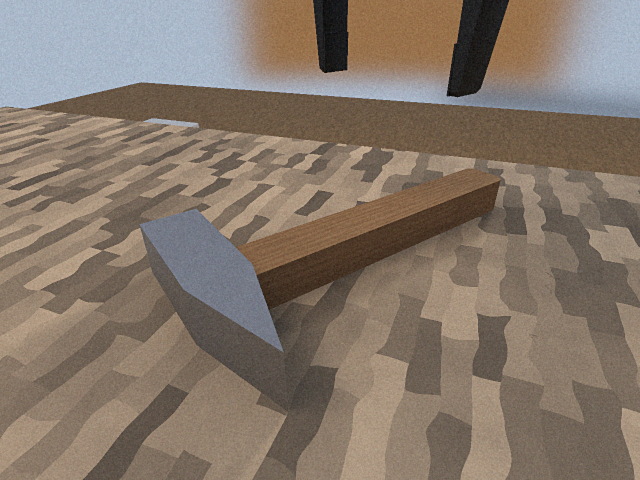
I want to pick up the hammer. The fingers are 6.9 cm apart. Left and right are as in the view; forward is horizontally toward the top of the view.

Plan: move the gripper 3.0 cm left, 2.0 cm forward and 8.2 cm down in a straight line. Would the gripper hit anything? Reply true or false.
true
